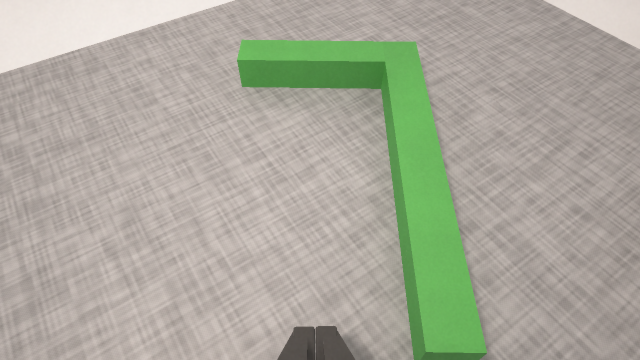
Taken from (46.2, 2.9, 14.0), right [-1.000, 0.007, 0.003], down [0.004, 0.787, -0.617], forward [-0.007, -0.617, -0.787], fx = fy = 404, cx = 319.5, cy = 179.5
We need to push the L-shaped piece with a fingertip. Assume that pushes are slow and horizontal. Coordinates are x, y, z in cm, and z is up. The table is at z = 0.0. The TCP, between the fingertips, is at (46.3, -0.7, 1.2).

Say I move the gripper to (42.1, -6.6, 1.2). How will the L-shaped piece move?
It slides, and turns counterclockwise by about 10° (seen from above).

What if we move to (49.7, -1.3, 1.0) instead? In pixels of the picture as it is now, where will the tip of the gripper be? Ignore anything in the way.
(206, 329)

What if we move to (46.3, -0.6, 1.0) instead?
(315, 350)

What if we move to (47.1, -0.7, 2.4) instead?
(287, 332)
